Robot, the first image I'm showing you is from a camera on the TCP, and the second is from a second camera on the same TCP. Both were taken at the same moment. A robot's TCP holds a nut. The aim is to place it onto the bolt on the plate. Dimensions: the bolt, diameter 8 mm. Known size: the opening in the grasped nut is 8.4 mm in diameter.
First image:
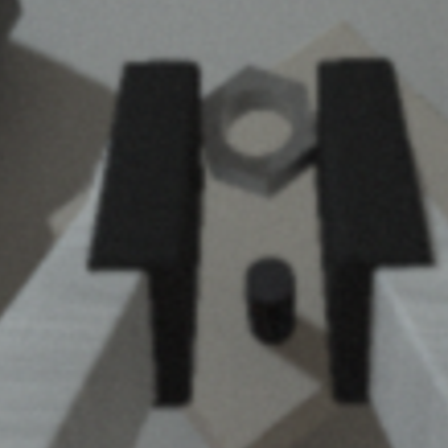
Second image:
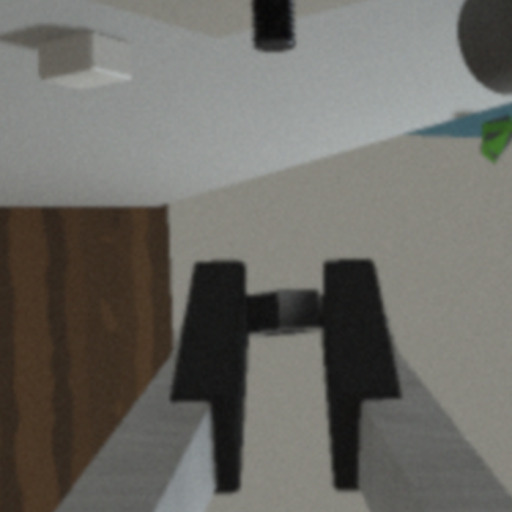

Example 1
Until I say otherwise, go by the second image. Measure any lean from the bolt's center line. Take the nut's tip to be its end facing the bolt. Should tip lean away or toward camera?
toward
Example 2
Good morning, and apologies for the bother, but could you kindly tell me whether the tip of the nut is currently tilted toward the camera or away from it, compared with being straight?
Away
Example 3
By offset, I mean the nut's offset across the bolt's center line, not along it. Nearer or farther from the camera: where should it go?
farther
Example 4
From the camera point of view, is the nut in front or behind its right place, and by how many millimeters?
In front, 1.5 mm
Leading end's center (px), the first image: [260, 142]
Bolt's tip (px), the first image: [269, 278]
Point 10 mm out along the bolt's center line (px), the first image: [268, 250]
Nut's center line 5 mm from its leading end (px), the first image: [257, 127]
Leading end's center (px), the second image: [283, 294]
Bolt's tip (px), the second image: [274, 47]
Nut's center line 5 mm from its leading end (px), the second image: [285, 322]
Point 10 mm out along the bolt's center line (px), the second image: [276, 103]
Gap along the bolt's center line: 44.0 mm
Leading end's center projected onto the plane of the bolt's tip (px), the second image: [274, 44]
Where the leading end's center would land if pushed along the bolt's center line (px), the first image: [269, 288]
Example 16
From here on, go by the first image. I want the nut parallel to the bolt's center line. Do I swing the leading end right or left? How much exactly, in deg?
Left, 3°
